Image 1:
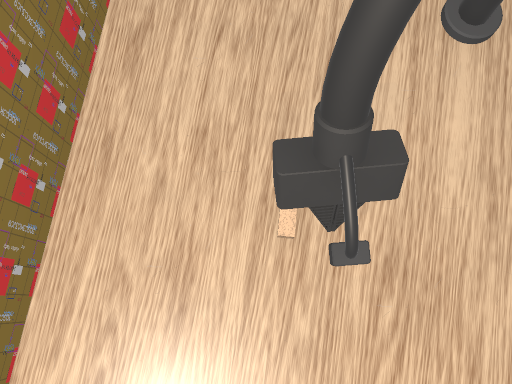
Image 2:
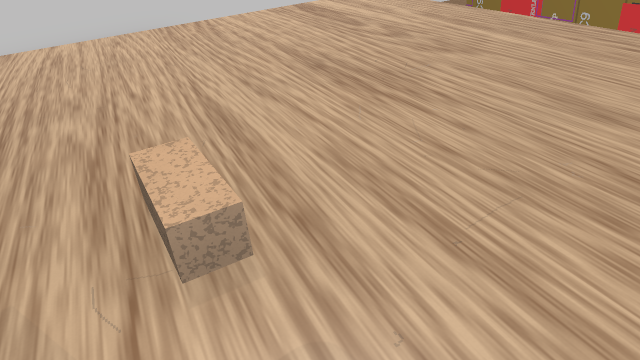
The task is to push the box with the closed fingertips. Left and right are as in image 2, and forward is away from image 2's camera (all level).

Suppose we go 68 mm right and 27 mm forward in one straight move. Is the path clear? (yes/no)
yes
